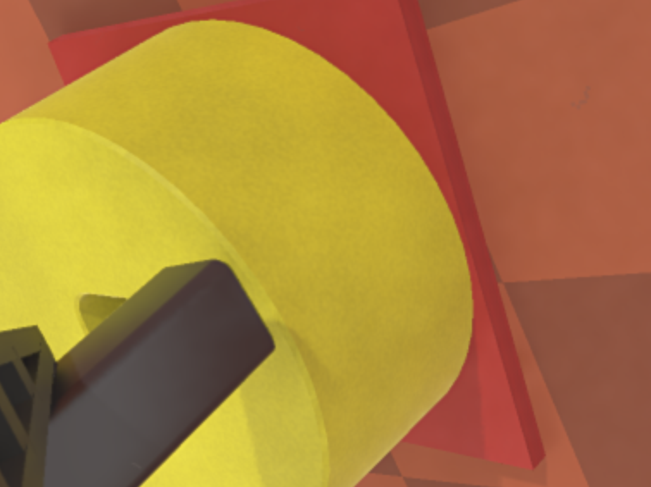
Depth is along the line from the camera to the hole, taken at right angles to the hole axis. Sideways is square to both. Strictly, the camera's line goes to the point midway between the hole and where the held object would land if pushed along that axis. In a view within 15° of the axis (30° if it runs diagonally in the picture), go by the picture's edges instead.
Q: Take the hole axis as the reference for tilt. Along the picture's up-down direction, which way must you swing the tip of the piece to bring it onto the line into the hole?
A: Downward
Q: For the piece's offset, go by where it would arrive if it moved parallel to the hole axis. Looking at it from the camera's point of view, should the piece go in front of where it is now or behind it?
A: behind
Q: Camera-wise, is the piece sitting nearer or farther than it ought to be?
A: nearer
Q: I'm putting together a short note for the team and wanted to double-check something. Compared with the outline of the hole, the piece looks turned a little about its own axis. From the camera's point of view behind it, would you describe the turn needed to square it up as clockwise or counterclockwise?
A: Clockwise
